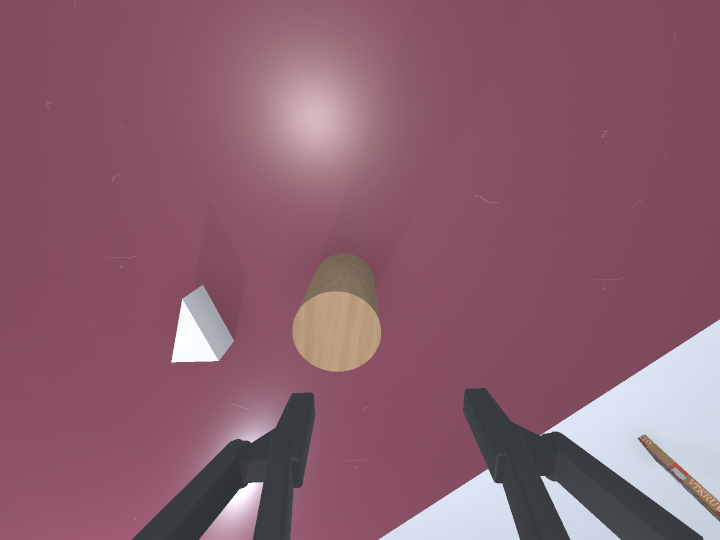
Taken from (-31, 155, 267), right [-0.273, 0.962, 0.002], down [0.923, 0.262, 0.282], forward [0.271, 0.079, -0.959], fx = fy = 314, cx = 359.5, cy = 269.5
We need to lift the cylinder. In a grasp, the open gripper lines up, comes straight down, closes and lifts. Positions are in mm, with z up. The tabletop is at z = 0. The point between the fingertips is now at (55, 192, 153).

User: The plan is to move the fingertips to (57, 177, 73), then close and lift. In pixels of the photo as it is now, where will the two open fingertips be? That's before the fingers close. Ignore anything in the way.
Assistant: (308, 317) and (403, 315)

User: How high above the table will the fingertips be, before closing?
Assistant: 73 mm

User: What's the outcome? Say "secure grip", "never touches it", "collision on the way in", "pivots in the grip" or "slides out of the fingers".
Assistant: collision on the way in

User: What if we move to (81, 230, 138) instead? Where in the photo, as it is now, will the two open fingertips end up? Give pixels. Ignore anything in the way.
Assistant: (378, 441) and (504, 438)

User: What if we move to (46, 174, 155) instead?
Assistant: (275, 379) and (430, 375)

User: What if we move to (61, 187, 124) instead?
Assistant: (309, 372) and (432, 369)

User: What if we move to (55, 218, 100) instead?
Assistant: (368, 352) and (474, 349)
